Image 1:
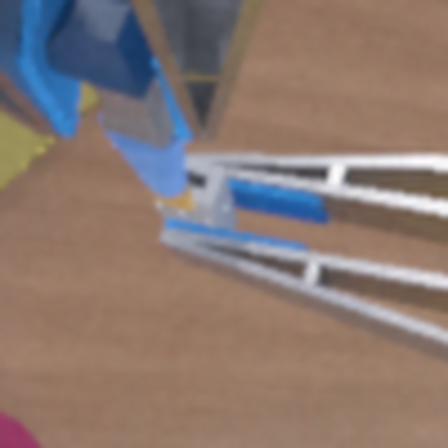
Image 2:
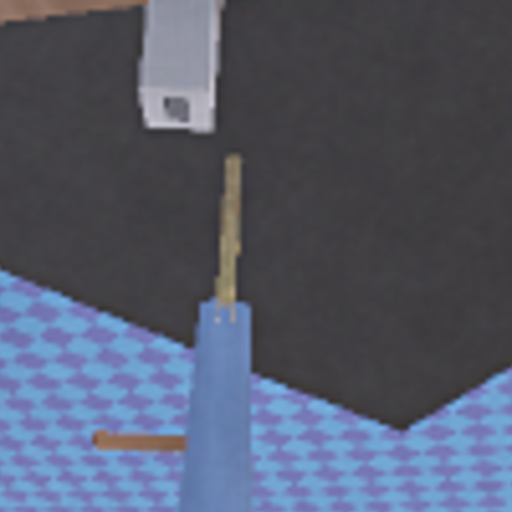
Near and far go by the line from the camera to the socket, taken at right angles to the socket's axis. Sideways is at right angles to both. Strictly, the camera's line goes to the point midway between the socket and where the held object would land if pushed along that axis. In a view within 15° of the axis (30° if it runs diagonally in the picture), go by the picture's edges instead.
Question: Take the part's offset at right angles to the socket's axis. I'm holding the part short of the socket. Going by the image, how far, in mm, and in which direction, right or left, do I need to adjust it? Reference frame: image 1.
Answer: 3 mm, right
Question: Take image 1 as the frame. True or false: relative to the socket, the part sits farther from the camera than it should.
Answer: False
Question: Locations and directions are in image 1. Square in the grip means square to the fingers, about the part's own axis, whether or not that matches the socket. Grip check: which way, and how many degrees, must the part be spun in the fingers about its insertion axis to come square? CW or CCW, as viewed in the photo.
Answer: CCW 17°
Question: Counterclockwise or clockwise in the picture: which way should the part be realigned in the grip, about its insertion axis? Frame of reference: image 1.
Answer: counterclockwise
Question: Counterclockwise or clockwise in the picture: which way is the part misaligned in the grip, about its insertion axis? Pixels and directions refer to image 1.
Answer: clockwise
